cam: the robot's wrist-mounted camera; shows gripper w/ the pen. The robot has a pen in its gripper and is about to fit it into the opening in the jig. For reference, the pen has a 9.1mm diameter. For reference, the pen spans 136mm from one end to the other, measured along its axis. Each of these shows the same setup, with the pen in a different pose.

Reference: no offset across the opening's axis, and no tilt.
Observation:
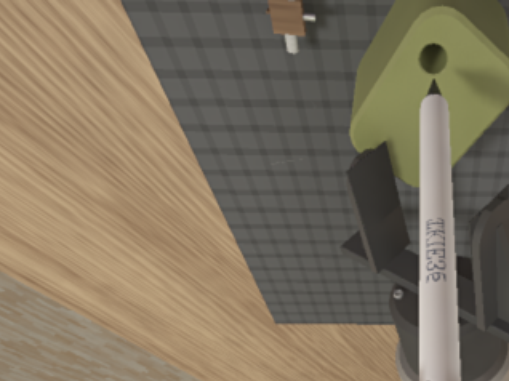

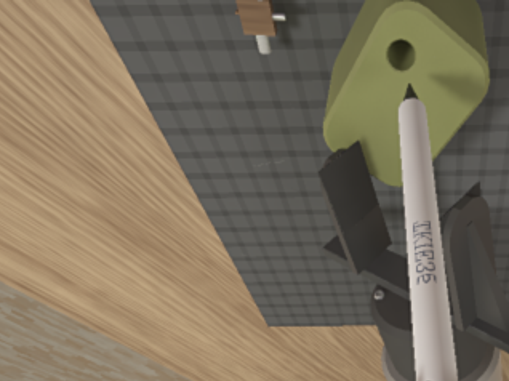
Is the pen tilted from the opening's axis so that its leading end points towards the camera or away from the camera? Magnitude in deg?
0.8 degrees away

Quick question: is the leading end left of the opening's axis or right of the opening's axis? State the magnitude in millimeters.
3 mm right

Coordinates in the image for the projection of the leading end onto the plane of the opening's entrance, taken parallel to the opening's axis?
(409, 67)

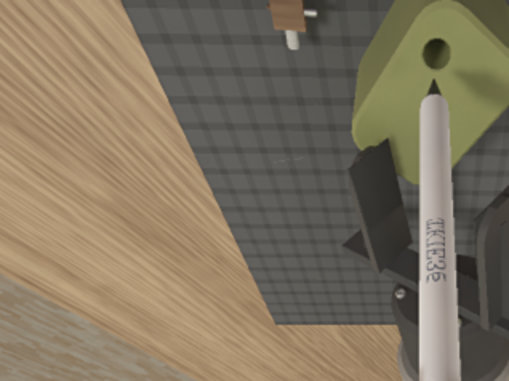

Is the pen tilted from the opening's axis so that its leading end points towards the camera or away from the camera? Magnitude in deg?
0.1 degrees towards

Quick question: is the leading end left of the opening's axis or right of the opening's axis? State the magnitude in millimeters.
1 mm left

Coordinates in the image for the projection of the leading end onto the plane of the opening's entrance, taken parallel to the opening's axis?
(433, 62)
